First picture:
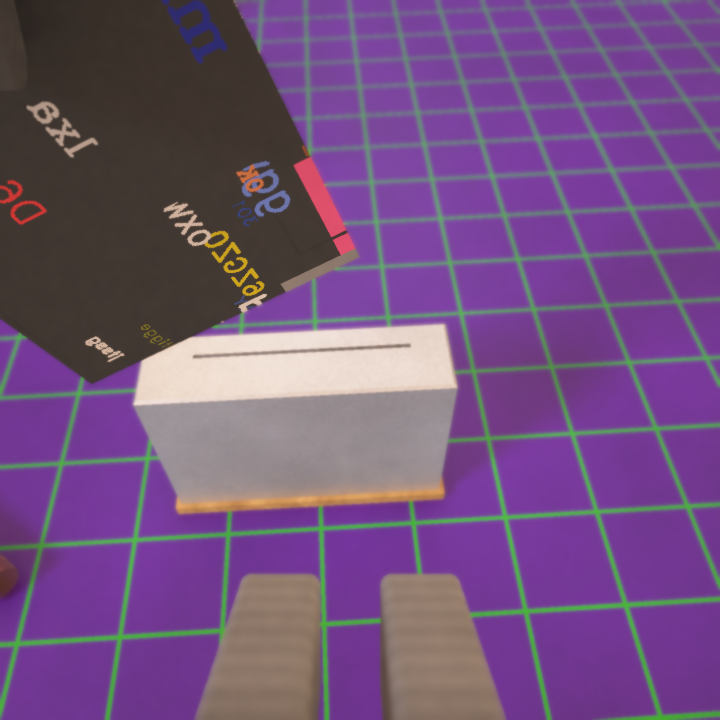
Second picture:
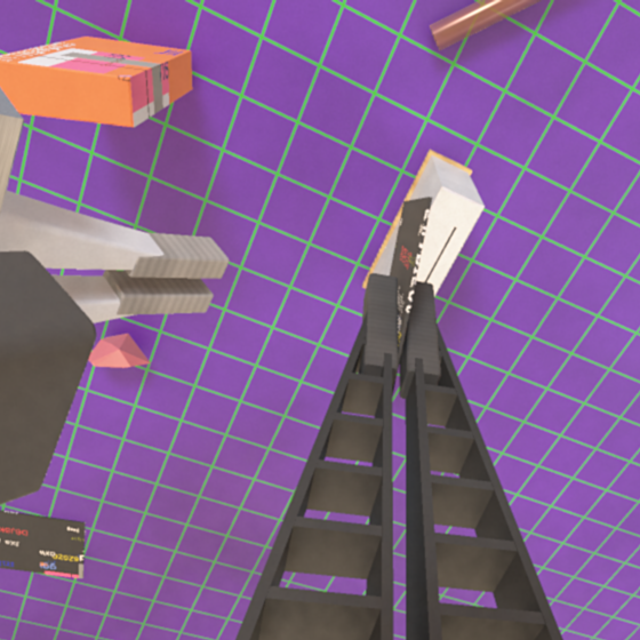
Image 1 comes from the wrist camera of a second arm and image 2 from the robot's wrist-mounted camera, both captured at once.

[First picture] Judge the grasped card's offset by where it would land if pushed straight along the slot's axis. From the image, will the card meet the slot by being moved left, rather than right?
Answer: No
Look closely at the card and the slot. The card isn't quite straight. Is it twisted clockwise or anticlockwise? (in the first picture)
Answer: anticlockwise
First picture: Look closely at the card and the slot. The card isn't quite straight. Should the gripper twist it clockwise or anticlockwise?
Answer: clockwise
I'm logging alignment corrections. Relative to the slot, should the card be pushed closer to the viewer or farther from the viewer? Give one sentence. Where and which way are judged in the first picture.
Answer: It should be pushed farther from the viewer.
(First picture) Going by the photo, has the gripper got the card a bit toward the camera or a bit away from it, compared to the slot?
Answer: A bit toward the camera, 22.2 mm.
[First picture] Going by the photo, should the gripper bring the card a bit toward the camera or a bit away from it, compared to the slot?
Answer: A bit away from the camera, 22.2 mm.
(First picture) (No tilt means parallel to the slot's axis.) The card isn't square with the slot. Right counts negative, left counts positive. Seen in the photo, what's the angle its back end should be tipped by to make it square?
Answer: -18.2°
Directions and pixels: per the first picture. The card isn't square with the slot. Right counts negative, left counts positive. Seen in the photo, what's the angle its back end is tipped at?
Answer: 18.2°
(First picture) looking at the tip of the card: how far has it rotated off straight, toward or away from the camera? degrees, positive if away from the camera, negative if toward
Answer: +4.1°
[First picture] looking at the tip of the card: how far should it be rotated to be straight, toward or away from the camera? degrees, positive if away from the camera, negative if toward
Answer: -4.1°
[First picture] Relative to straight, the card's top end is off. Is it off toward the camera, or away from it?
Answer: toward
